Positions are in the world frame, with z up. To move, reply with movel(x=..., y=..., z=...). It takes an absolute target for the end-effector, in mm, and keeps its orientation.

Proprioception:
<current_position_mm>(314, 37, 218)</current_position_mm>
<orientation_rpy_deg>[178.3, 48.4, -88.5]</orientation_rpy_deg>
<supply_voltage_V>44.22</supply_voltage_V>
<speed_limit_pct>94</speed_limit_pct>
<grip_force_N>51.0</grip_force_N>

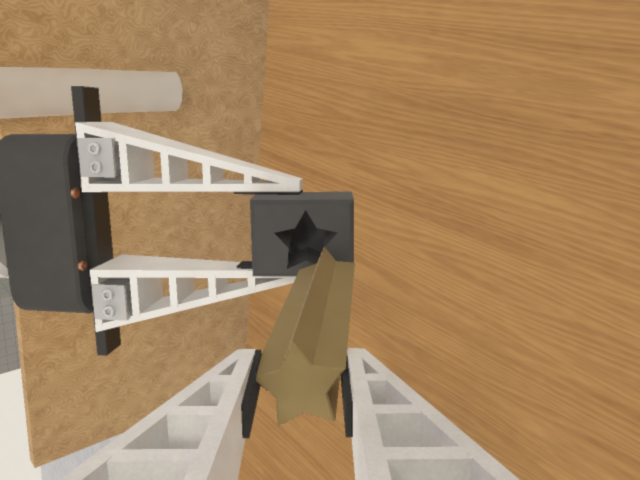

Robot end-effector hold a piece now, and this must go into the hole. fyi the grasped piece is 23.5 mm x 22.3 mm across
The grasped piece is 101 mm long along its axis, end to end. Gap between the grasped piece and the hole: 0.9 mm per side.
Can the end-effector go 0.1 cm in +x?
movel(x=315, y=37, z=218)
